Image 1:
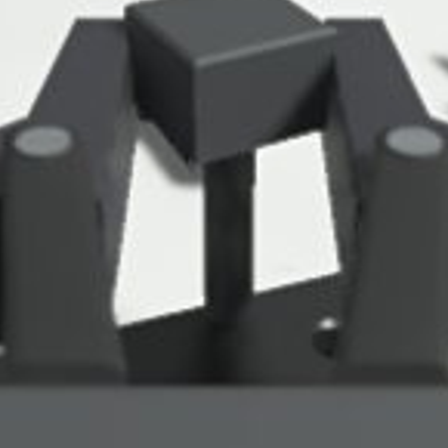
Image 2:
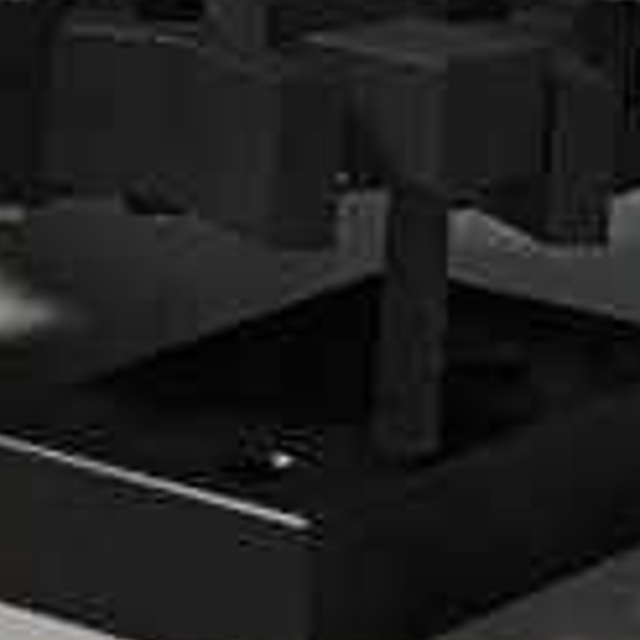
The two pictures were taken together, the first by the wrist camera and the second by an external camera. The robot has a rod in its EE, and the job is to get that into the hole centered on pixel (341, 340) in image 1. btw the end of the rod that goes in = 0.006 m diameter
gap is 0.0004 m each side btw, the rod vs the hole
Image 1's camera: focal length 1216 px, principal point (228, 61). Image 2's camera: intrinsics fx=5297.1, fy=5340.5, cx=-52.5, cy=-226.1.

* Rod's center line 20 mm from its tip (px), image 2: (416, 241)
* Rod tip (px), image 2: (403, 455)

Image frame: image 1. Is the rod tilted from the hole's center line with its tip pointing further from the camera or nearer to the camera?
Further

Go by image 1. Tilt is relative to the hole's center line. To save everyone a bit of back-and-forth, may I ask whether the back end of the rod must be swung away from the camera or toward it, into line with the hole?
Away
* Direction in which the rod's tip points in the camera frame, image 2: [-0.05, 0.99, 0.12]
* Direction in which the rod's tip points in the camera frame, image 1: [0.00, 0.90, 0.44]
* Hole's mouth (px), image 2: (259, 467)
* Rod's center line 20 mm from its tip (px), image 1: (228, 169)

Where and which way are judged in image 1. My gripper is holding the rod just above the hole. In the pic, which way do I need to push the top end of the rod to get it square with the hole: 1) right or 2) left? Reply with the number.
1

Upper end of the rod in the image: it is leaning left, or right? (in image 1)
left
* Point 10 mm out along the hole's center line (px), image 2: (258, 362)
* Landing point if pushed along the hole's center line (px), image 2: (403, 459)
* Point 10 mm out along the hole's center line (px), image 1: (352, 267)
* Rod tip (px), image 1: (228, 315)

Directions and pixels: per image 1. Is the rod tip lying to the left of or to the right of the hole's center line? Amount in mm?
13.4 mm left

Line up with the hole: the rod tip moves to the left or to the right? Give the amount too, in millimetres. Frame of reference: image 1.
13.4 mm right
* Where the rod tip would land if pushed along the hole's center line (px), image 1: (228, 317)

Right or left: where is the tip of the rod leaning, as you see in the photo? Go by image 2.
left

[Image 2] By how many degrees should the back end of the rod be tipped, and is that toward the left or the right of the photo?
4°, toward the left.
